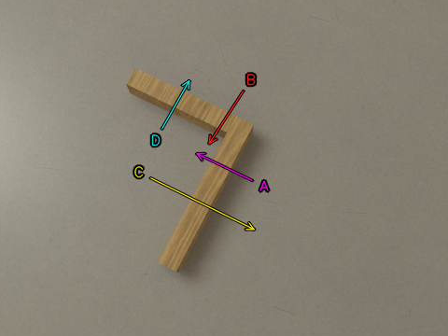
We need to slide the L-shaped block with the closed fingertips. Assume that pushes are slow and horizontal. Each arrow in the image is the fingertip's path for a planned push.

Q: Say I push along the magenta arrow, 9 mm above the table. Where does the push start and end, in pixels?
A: From (252, 180) to (196, 153)

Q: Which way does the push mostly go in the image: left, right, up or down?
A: left

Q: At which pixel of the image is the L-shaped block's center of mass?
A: (196, 155)

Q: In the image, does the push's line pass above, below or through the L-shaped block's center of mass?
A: Through it

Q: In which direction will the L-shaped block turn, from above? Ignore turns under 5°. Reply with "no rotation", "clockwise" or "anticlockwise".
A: no rotation
